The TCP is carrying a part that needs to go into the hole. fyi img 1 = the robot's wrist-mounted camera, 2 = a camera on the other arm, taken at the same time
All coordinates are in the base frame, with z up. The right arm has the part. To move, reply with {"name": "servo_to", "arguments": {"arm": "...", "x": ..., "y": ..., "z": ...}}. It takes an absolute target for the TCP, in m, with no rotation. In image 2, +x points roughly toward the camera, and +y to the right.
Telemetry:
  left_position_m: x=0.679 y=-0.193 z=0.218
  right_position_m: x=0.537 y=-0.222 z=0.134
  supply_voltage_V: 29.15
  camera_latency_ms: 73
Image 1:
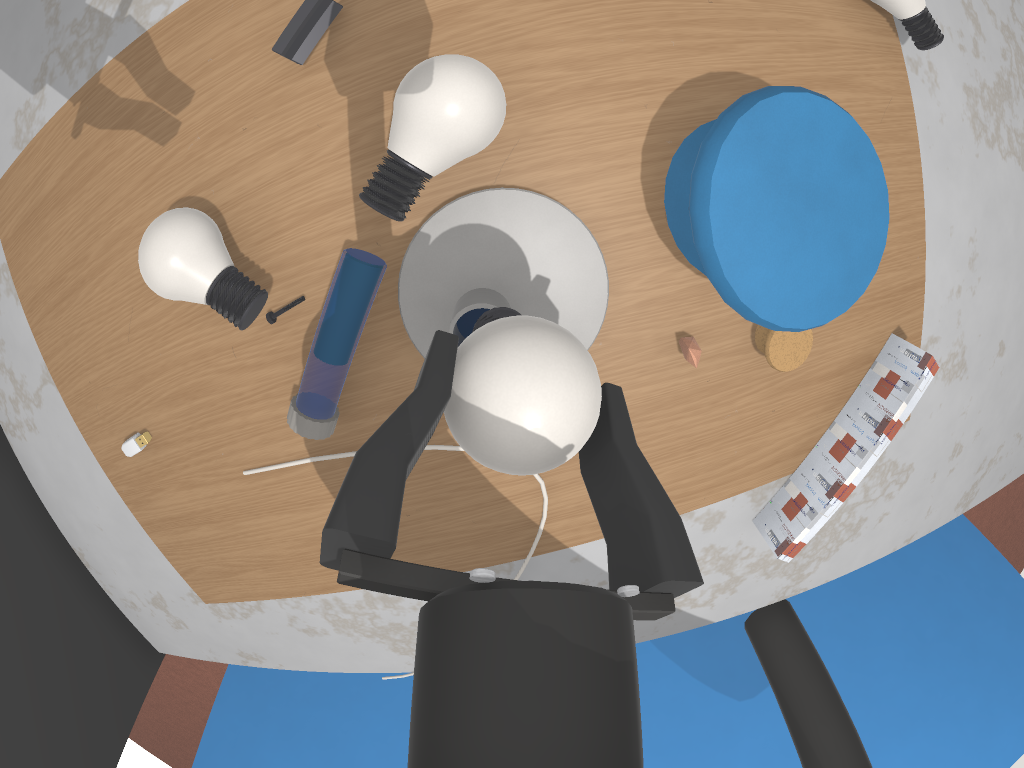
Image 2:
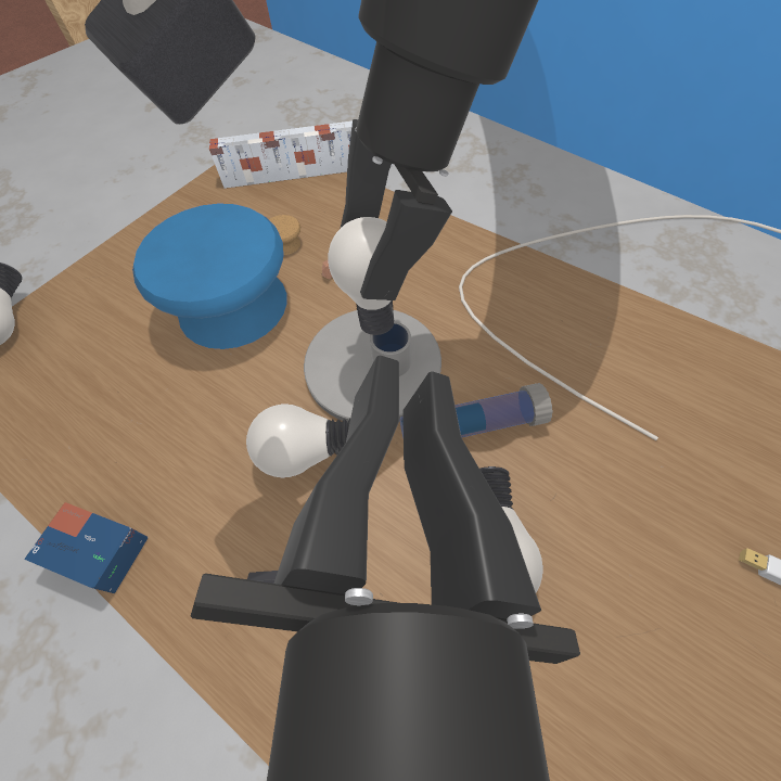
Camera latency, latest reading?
73 ms
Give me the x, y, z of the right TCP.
x=0.537 y=-0.222 z=0.134
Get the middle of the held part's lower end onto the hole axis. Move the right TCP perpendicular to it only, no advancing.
{"name": "servo_to", "arguments": {"arm": "right", "x": 0.540, "y": -0.213, "z": 0.134}}
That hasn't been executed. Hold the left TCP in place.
{"name": "servo_to", "arguments": {"arm": "left", "x": 0.679, "y": -0.193, "z": 0.218}}
